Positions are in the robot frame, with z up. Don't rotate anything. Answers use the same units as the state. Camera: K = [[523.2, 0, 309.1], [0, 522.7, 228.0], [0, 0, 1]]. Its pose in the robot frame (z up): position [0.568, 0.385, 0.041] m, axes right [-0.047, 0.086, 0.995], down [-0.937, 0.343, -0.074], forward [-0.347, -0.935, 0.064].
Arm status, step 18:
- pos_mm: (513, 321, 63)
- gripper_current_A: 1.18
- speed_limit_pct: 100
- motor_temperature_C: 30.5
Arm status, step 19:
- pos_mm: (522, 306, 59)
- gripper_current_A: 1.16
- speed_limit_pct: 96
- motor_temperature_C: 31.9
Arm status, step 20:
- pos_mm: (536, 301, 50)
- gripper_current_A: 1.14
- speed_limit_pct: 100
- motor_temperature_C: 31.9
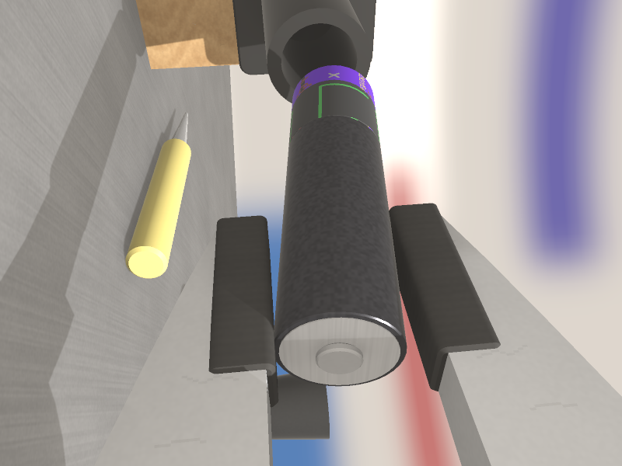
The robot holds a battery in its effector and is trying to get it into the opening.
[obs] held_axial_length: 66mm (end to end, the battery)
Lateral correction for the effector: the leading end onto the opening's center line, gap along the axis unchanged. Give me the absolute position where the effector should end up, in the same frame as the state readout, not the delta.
(538, 302, 49)

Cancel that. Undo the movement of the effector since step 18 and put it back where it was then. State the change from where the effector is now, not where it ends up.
(-23, 20, 13)

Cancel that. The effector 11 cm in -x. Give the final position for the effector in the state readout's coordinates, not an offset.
(426, 301, 50)
